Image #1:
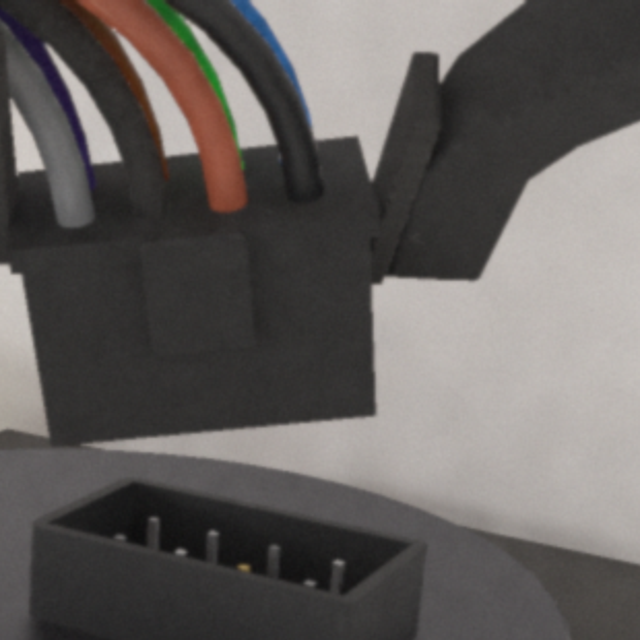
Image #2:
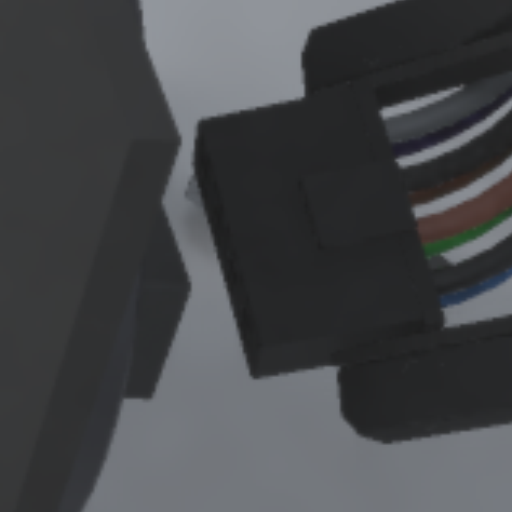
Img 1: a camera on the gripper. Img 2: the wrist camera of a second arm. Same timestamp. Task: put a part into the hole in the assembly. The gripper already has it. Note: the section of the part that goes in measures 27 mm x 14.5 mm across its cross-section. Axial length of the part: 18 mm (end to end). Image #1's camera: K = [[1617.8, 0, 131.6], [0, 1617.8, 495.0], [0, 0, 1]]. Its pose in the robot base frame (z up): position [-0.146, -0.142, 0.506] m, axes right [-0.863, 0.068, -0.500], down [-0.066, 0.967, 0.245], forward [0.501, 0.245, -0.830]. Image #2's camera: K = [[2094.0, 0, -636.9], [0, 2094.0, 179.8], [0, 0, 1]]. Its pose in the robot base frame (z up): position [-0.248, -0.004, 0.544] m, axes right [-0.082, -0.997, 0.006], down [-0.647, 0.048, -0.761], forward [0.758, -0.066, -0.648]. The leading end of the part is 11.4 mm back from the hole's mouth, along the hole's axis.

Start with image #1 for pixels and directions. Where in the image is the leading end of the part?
x=209, y=388

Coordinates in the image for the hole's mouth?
x=229, y=533

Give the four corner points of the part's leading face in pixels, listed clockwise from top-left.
x=58, y=361, x=357, y=331, x=376, y=418, x=51, y=449

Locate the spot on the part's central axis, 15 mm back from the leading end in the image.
x=193, y=230

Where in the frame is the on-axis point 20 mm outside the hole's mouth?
x=246, y=302

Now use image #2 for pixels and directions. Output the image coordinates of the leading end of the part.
x=223, y=250

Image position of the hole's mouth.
x=138, y=251

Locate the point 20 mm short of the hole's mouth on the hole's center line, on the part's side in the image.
x=321, y=259

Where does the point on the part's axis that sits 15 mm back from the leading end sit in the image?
x=364, y=223

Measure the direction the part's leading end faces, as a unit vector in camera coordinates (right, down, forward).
[-0.94, 0.21, 0.25]

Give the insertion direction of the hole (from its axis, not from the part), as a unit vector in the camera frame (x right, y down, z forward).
[-1.00, -0.04, 0.04]

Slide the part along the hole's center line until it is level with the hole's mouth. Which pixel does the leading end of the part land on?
x=122, y=246

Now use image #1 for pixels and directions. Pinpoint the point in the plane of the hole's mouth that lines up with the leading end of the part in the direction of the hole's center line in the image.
x=201, y=512

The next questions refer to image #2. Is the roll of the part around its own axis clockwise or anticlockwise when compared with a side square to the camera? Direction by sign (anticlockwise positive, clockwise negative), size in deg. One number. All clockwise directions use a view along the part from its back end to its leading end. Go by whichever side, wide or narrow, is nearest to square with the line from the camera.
-16

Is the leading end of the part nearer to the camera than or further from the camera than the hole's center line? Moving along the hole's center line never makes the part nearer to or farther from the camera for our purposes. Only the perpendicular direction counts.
Further

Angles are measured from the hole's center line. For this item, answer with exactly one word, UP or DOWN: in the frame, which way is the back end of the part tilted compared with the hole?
UP

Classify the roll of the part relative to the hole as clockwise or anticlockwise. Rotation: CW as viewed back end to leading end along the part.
Anticlockwise

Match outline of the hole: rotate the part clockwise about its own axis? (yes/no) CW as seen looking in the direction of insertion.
Yes

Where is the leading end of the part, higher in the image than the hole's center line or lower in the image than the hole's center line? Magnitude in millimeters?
0 mm

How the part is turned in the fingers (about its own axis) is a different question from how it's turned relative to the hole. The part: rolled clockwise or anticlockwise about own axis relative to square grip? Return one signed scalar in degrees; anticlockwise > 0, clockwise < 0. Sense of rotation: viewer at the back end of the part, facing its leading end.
1

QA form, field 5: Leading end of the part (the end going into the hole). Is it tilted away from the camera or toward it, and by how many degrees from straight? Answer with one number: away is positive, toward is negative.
13°

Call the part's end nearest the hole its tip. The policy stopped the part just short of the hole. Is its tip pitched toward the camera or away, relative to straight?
Its tip is pitched away from the camera.

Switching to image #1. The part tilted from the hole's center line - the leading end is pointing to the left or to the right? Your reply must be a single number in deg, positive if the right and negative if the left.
8

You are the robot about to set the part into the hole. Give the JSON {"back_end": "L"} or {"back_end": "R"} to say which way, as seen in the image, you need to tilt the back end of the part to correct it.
{"back_end": "R"}

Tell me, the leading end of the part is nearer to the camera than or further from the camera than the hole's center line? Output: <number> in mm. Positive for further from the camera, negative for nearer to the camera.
5

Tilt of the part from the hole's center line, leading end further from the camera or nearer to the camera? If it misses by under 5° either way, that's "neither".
Further
